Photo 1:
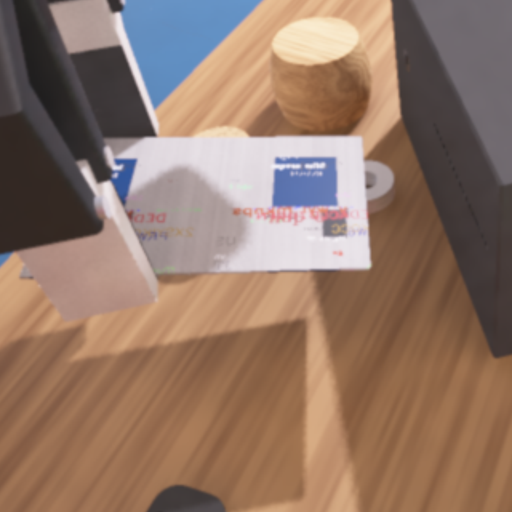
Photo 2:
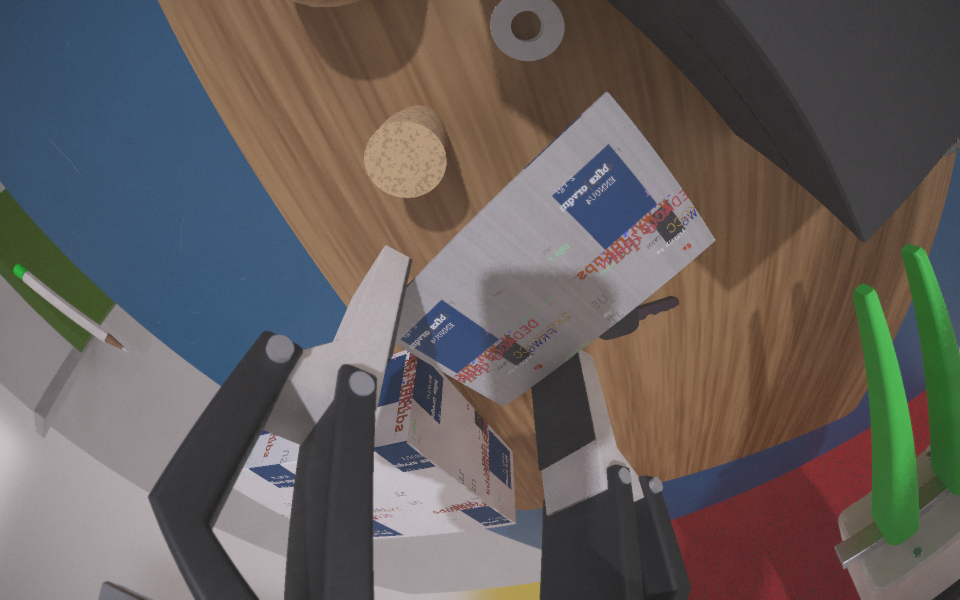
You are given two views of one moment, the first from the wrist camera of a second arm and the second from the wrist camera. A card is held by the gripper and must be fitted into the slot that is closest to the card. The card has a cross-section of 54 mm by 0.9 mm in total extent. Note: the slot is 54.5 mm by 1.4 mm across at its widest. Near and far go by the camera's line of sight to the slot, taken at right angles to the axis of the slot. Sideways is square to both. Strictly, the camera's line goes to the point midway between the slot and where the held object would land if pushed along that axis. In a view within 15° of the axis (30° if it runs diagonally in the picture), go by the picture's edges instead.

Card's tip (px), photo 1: (365, 197)
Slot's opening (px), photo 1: (459, 181)
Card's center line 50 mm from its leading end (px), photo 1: (184, 200)
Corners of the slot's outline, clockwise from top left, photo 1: (435, 124), (487, 244), (487, 248), (435, 128)
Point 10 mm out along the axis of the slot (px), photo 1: (425, 188)
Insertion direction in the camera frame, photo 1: [0.97, -0.21, 0.14]
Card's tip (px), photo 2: (671, 173)
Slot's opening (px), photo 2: (745, 103)
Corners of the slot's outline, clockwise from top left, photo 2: (678, 25), (680, 25), (792, 170), (789, 168)
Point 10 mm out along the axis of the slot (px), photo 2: (720, 130)
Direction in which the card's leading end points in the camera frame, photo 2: [0.69, -0.62, -0.38]
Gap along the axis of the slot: 27.2 mm
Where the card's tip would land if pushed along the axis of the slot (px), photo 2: (742, 99)
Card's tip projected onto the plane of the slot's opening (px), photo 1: (457, 178)
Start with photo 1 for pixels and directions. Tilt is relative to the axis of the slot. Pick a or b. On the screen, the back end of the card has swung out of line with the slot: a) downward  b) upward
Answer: b
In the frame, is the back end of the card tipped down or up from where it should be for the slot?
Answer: up
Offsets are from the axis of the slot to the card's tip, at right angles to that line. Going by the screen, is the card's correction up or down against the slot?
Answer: The correction is down on the screen.
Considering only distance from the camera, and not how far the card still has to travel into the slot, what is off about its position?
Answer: It is too far from the camera
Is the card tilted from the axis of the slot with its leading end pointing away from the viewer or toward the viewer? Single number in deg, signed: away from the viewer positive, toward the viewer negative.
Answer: -1
